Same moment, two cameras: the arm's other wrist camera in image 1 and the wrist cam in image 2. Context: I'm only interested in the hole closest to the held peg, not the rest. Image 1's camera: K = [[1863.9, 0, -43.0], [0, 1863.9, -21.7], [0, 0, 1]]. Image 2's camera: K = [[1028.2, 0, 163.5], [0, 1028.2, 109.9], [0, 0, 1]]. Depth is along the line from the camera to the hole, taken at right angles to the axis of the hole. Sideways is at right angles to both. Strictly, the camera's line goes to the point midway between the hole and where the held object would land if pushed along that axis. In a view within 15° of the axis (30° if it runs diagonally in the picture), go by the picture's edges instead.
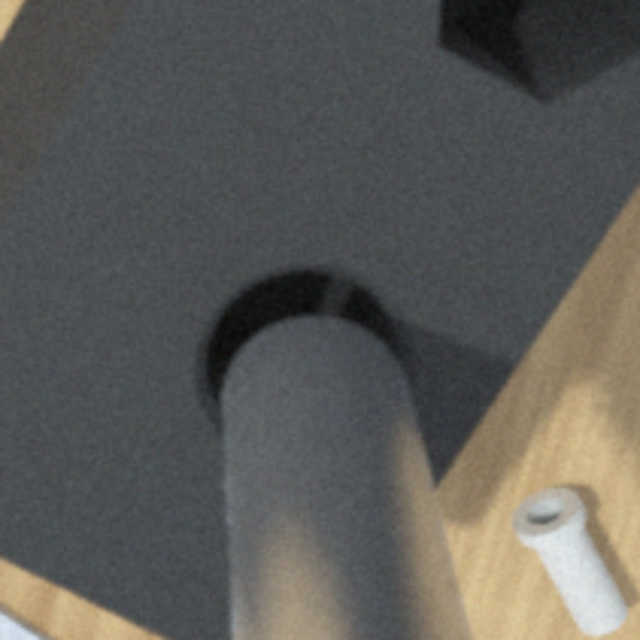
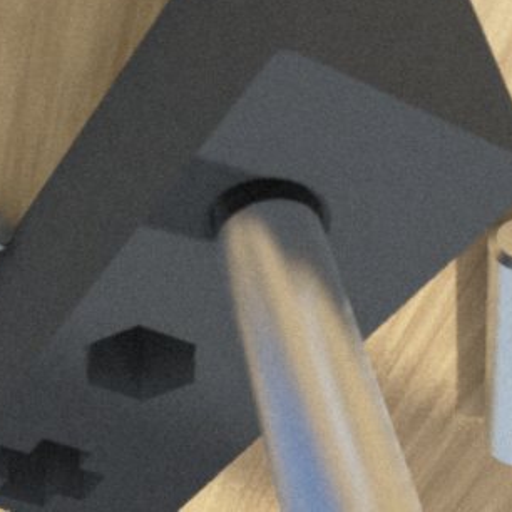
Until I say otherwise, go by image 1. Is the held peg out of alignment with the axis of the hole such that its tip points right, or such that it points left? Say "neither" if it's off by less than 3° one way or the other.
Right
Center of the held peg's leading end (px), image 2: (266, 229)
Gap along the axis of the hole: 0.003 m
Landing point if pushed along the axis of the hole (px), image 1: (308, 380)
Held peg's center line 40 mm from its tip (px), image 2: (330, 446)
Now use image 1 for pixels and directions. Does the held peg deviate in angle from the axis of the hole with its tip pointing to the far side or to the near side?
Far side
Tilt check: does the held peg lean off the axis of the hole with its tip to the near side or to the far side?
Far side
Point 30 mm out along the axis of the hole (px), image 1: (378, 527)
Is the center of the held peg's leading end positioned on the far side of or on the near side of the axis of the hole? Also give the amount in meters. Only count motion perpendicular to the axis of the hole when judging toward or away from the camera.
Far side, 0.001 m
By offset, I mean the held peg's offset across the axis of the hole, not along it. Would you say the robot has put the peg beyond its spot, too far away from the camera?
Yes
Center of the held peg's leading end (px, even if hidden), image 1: (313, 392)
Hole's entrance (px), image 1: (305, 367)
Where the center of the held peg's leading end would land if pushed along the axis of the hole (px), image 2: (264, 217)
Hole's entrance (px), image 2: (266, 223)
